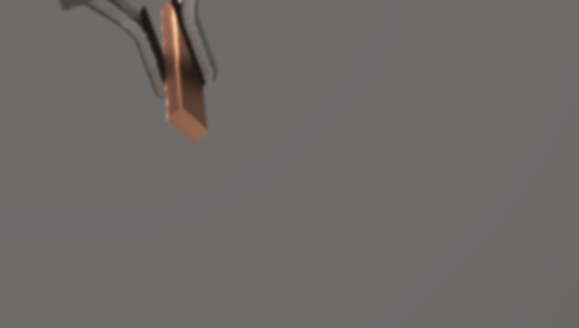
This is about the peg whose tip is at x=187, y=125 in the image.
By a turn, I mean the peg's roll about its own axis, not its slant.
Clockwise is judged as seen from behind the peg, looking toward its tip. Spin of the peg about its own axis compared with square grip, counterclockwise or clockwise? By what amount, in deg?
clockwise, 22°
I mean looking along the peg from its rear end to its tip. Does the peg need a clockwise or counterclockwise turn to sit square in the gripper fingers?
counterclockwise
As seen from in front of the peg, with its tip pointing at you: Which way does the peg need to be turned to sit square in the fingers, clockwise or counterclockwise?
clockwise
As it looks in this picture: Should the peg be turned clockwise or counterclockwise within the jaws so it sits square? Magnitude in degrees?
clockwise, 22°
